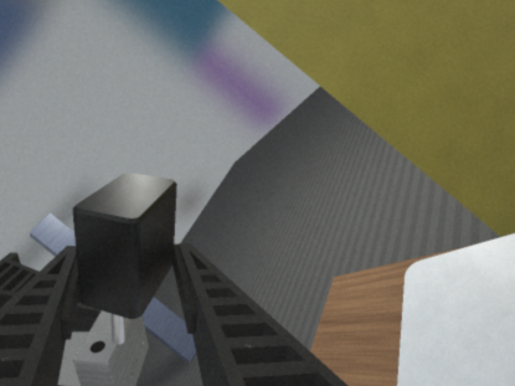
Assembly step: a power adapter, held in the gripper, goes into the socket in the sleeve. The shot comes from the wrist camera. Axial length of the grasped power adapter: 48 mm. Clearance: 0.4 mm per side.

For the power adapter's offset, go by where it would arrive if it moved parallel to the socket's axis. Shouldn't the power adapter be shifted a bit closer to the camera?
No
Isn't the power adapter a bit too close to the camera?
Yes
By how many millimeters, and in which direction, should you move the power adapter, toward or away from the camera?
2.5 mm away from the camera
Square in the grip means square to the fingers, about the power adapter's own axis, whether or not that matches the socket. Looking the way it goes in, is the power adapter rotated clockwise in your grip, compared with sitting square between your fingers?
Yes
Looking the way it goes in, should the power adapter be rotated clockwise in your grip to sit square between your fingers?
No
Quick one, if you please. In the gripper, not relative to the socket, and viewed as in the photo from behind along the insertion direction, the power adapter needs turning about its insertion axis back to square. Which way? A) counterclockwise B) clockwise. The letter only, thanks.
A
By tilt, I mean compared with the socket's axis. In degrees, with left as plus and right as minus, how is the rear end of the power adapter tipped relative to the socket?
-9°
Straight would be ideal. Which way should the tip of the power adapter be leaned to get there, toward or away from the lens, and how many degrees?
Toward the lens, 6°
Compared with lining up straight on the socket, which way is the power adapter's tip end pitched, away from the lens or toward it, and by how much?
Away from the lens, 6°
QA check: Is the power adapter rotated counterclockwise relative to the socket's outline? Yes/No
No
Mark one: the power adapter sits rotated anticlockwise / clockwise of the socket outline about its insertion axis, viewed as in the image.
clockwise
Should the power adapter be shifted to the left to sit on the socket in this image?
Yes
